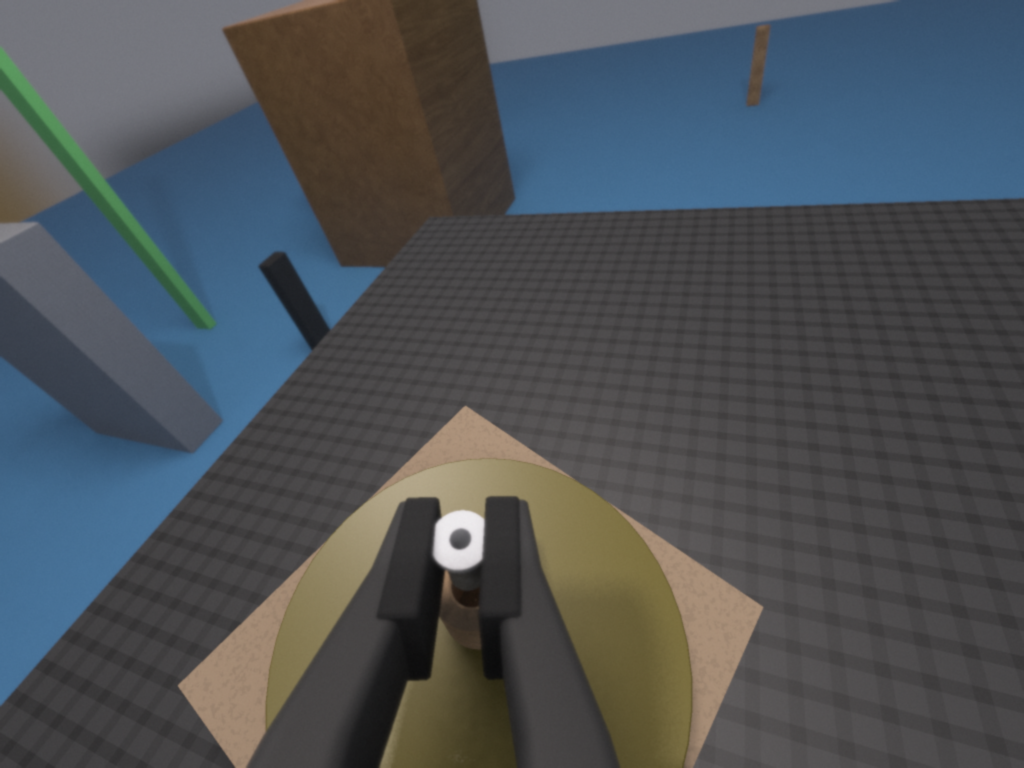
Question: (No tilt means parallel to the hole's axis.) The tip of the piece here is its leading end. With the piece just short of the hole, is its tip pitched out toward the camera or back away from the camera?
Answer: Out toward the camera
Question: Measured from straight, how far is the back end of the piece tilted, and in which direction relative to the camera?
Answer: 3°, away from the camera
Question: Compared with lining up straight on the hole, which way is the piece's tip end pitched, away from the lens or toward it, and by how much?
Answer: Toward the lens, 3°
